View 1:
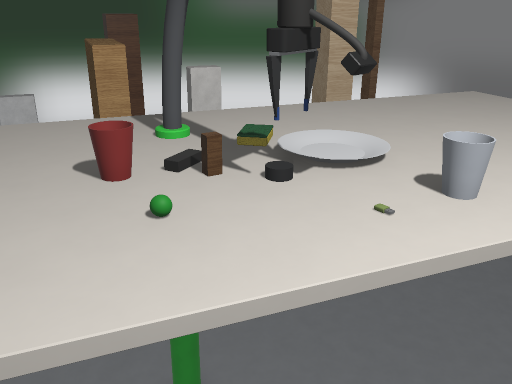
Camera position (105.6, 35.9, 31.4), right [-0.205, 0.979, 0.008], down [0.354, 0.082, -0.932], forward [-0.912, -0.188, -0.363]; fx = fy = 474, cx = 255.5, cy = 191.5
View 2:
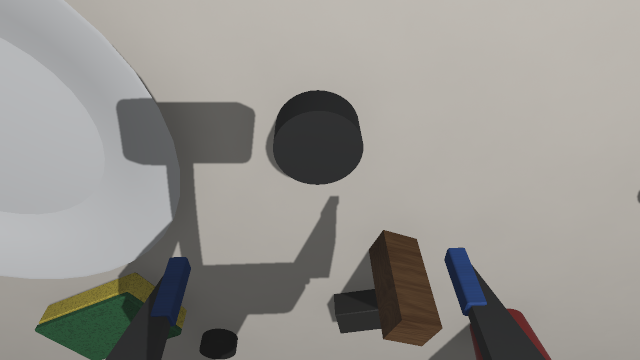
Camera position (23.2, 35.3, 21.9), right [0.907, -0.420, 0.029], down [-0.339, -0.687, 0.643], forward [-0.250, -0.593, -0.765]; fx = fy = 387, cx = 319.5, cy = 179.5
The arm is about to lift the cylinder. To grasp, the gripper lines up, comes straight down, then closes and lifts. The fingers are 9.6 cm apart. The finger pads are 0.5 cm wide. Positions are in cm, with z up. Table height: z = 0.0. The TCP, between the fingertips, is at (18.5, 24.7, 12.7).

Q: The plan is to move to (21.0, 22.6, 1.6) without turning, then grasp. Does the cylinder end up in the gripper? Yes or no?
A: No
